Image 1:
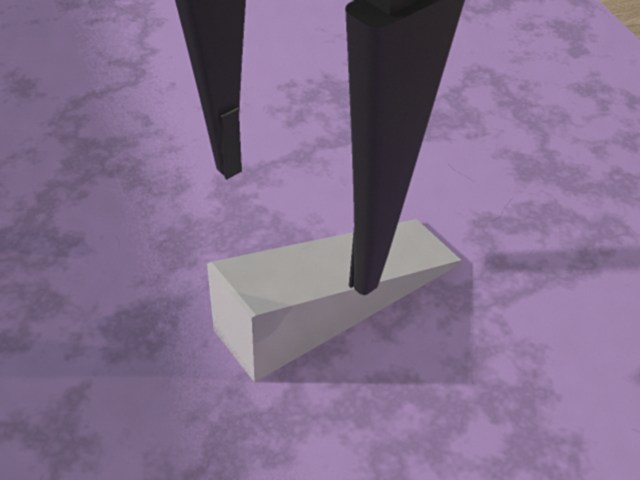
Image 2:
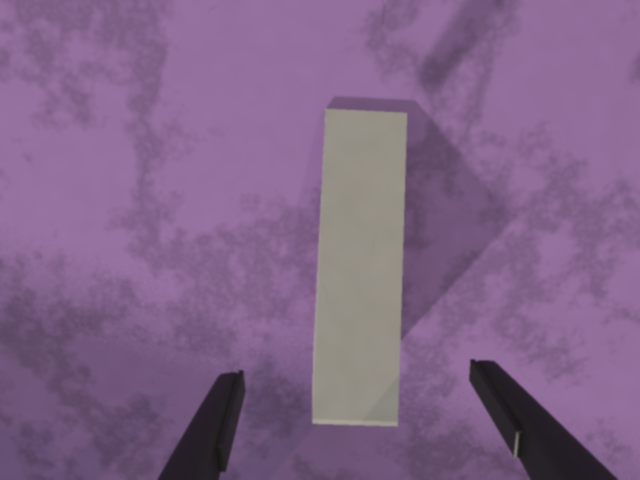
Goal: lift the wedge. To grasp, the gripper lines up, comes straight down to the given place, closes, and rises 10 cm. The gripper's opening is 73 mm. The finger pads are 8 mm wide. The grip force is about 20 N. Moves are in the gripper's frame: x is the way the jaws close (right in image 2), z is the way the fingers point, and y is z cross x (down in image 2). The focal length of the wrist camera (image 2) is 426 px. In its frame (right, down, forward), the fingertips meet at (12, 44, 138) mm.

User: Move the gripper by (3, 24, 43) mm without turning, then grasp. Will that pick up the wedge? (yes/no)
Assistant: yes

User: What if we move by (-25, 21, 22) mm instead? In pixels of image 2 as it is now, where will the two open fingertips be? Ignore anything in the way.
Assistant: (195, 396) and (383, 387)

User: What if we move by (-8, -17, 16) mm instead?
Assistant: (225, 311) and (433, 301)
